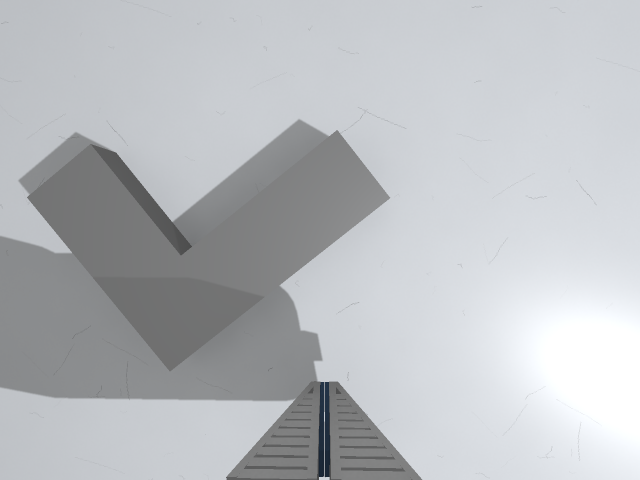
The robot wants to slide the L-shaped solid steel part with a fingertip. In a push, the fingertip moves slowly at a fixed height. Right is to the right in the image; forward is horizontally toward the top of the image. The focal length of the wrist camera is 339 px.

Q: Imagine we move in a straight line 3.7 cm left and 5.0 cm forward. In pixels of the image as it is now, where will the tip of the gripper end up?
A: [224, 260]

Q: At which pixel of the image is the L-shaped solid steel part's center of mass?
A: [209, 243]

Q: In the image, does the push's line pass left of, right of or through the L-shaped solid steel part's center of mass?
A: Through it

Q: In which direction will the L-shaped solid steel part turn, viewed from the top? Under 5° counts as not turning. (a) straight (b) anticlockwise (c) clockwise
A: a

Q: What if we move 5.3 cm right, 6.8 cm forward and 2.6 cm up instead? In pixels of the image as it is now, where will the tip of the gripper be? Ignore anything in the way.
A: [509, 208]
